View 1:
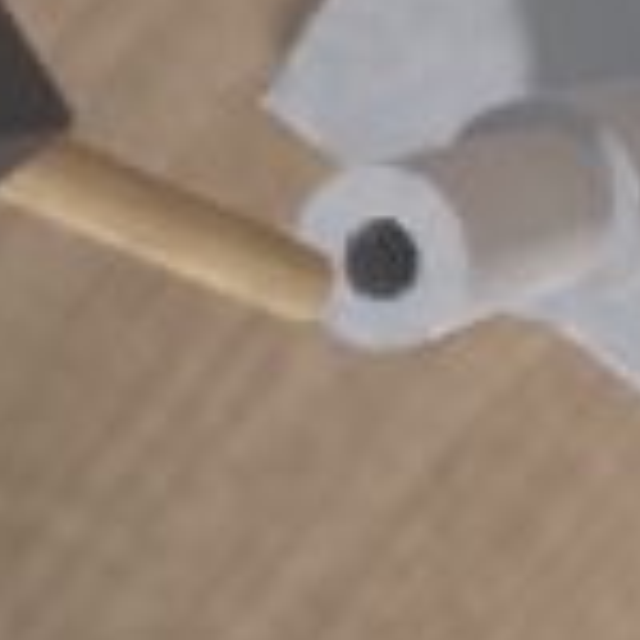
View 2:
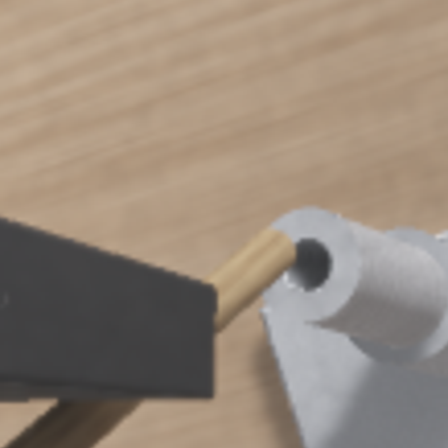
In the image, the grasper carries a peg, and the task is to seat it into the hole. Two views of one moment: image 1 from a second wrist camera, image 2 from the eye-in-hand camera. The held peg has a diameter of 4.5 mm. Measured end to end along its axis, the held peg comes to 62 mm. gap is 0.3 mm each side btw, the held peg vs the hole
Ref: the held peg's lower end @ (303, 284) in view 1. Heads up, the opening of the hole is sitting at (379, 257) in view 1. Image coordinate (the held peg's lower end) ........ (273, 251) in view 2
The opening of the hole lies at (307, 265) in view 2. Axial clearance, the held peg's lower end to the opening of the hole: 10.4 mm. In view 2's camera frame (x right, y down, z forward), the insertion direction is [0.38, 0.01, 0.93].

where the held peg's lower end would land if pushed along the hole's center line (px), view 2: (313, 265)
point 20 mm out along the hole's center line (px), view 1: (244, 300)
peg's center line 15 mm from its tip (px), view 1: (144, 215)
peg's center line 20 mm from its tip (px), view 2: (189, 325)
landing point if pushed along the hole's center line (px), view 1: (371, 263)

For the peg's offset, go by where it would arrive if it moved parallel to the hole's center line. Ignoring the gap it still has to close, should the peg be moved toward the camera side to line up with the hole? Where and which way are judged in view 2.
No

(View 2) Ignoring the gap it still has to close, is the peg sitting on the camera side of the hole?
Yes
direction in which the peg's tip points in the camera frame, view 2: [0.36, -0.43, 0.83]

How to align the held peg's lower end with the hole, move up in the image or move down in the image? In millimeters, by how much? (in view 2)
0.2 mm down

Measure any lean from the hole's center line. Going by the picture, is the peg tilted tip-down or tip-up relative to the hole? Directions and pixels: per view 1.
tip-down

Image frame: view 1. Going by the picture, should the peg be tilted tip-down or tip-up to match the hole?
tip-up
